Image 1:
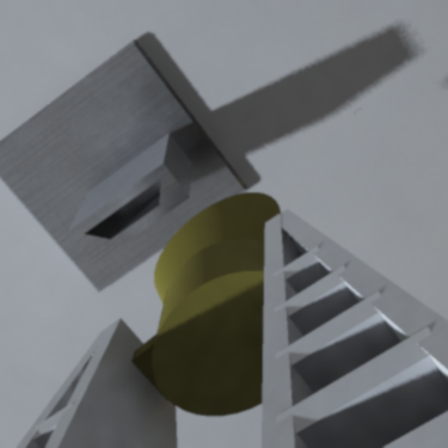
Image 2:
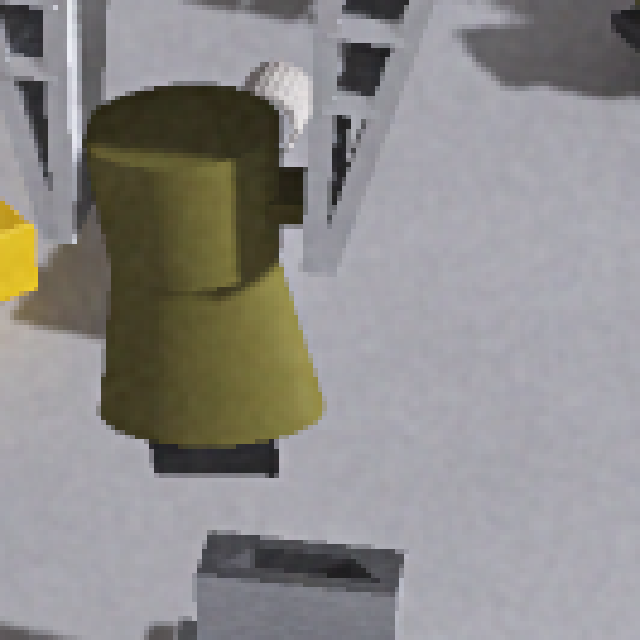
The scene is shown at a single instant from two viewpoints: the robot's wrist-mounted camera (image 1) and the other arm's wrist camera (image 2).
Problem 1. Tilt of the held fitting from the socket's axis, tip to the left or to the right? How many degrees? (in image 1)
1 degree left
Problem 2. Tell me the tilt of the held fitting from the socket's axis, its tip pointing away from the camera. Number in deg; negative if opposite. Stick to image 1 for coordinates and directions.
5
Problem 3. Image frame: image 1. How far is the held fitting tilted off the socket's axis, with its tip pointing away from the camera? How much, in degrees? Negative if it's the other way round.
5
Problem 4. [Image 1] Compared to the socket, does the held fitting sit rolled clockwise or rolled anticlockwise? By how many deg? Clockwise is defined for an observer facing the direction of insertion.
3 degrees anticlockwise
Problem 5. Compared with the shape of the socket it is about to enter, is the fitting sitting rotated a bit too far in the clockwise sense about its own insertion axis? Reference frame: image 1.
No
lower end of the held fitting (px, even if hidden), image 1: (214, 232)
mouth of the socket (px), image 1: (128, 214)
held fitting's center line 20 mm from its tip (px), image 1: (220, 269)
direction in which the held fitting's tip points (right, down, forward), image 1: [-0.05, -0.19, 0.98]
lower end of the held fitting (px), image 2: (218, 470)
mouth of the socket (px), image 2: (301, 563)
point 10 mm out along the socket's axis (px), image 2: (303, 492)
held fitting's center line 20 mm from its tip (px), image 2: (202, 330)
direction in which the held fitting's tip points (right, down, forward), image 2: [0.10, 0.70, 0.71]
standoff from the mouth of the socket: 3.3 mm
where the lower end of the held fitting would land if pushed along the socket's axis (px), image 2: (218, 492)
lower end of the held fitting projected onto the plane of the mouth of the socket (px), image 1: (214, 226)
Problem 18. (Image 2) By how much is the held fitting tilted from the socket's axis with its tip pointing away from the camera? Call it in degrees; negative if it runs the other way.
2
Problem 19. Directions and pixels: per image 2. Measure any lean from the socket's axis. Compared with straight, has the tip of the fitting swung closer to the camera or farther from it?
farther
